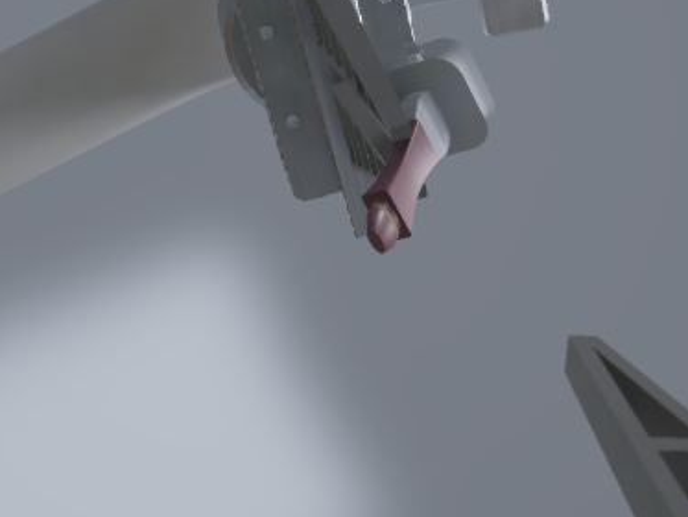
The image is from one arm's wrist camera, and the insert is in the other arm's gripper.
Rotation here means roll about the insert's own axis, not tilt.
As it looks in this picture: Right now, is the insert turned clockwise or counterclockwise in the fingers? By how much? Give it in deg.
11 deg counterclockwise
